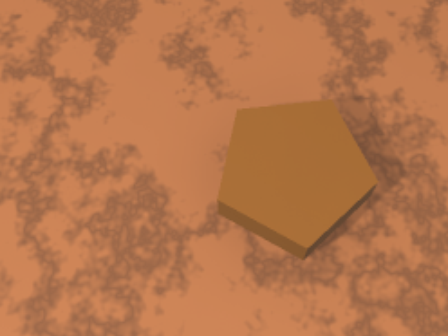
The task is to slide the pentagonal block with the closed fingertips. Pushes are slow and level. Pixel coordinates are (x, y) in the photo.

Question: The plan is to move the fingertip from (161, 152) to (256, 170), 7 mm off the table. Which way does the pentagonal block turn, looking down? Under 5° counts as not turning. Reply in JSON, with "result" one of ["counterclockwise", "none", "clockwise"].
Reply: {"result": "none"}

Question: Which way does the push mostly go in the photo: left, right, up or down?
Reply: right
